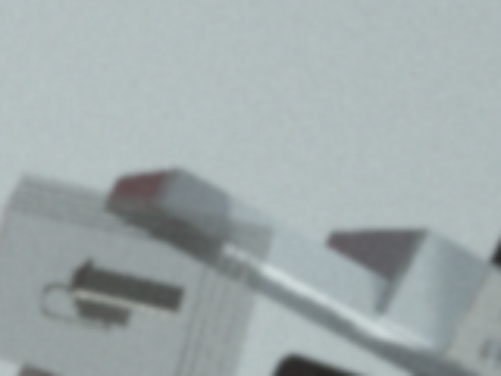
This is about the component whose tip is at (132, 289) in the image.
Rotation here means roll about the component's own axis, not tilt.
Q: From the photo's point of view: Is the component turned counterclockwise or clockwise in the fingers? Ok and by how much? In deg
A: Counterclockwise, 12 degrees
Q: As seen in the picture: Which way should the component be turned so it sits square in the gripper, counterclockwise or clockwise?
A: Clockwise
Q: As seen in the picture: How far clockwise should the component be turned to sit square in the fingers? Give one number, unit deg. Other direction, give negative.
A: +12
